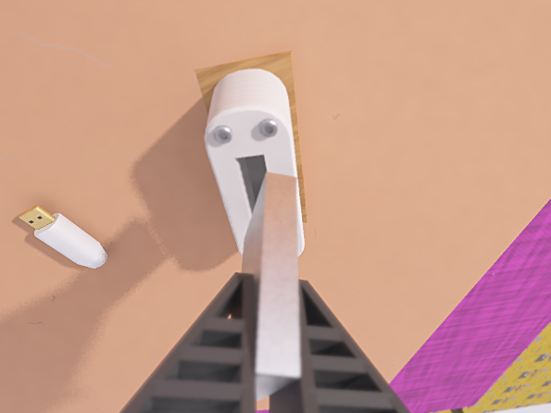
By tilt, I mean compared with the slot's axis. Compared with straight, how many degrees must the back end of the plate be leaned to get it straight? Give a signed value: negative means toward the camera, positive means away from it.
-10°
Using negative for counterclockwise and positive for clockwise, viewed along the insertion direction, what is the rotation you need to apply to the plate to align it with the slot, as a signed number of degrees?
-21°
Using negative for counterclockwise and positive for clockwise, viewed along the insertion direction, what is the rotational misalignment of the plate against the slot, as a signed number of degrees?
+21°
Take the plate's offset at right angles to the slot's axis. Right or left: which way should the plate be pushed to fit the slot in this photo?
It should be pushed to the left.
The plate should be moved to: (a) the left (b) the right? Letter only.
a
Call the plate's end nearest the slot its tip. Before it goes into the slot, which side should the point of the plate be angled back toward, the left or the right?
It should be angled back toward the left.
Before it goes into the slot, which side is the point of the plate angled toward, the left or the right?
It's angled toward the right.
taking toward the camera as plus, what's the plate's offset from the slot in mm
+4 mm
